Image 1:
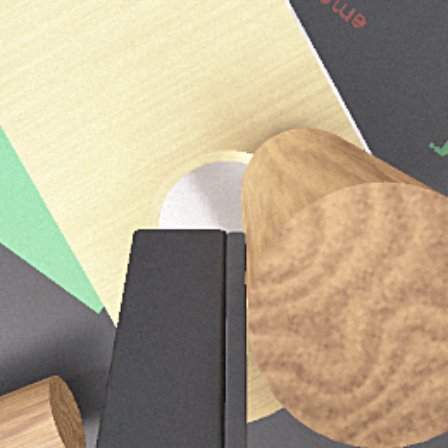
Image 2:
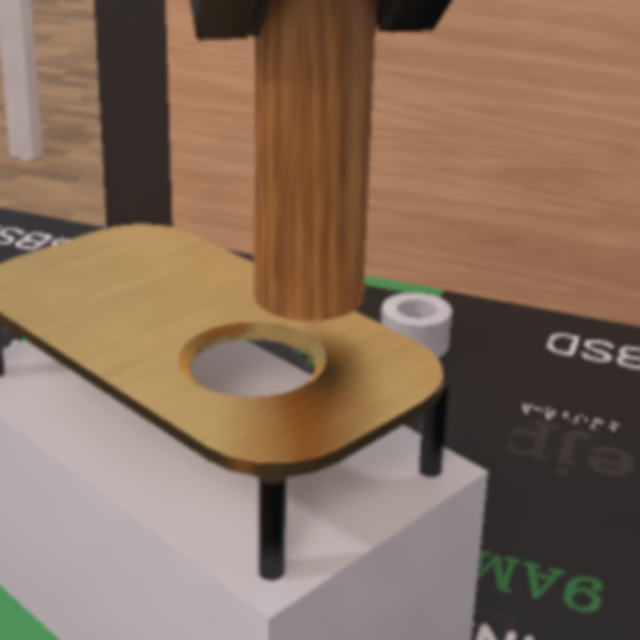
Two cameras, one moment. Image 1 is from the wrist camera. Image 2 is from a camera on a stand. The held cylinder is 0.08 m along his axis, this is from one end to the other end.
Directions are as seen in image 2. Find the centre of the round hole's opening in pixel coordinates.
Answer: (252, 357)
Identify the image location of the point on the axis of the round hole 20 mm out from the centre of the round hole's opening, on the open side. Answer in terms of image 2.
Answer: (252, 266)
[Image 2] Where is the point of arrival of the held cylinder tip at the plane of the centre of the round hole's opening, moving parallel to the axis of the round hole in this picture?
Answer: (308, 330)
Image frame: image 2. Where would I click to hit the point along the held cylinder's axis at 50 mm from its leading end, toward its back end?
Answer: (314, 58)
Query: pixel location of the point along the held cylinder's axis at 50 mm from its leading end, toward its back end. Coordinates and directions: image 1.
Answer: (340, 247)
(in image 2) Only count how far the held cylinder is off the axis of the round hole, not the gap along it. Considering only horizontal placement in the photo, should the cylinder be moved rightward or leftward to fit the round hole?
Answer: It should be moved leftward.
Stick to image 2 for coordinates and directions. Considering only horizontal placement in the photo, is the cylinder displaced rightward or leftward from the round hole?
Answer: It's displaced rightward.
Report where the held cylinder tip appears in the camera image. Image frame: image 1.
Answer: (306, 193)
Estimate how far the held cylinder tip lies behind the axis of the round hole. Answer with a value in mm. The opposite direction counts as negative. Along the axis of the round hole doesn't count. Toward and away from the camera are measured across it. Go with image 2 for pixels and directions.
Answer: 11.2
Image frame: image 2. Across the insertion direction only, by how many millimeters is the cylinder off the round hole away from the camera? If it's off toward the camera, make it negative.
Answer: +11.2 mm
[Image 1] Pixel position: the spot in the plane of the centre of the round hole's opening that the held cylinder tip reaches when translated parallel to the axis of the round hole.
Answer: (302, 187)
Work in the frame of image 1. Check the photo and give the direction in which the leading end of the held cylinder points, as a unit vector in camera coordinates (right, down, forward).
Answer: [-0.02, -0.07, 1.00]
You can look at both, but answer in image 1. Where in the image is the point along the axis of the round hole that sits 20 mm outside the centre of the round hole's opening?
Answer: (226, 251)
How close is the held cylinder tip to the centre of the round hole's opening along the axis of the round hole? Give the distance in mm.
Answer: 8.3 mm
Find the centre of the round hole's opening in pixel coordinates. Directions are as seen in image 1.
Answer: (227, 230)
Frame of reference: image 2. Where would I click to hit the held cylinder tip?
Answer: (308, 295)
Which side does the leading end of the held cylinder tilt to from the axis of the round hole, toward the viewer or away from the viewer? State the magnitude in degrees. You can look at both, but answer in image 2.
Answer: 0 degrees
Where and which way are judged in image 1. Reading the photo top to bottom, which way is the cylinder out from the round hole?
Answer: Toward the top
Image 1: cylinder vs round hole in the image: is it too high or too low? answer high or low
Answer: high
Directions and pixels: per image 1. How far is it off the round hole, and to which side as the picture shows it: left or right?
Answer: 13.7 mm to the right
